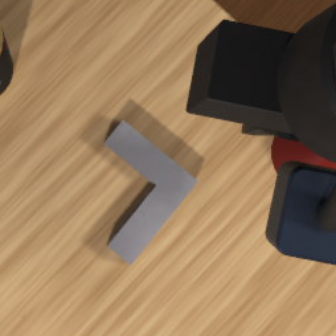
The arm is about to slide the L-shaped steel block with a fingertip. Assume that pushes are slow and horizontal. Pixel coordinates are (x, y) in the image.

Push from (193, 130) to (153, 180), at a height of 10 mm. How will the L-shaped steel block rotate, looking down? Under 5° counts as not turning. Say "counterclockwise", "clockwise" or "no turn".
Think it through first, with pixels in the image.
In the image, it goes mostly down.
The center of mass is at (146, 189).
The push's line passes through the center of mass.
Pushing down, through the center of mass, slides it with almost no turn.
Answer: no turn
